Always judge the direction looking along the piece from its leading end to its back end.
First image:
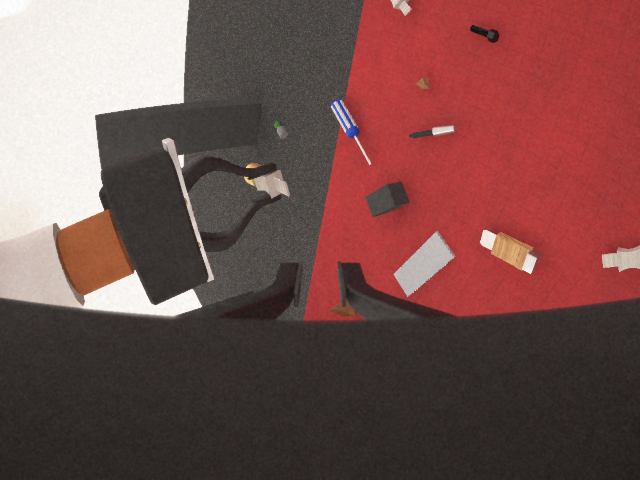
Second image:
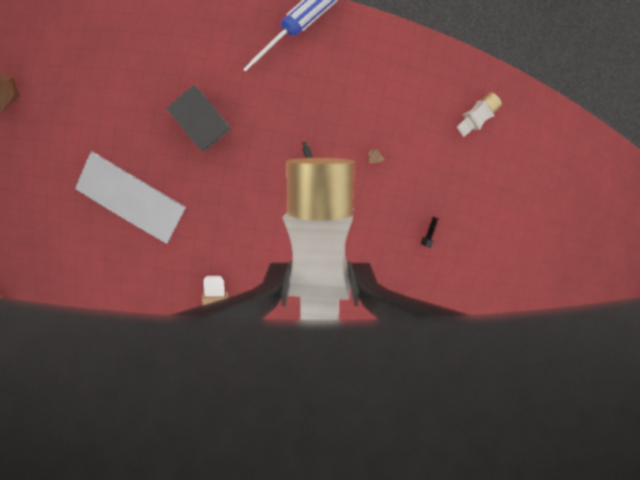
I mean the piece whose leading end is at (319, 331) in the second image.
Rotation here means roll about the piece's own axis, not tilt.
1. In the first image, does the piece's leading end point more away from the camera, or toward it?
Toward

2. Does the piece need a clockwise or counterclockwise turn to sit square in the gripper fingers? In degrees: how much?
Clockwise, 7.3 degrees

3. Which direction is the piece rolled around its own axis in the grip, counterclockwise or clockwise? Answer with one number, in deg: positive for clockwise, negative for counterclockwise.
-7.3
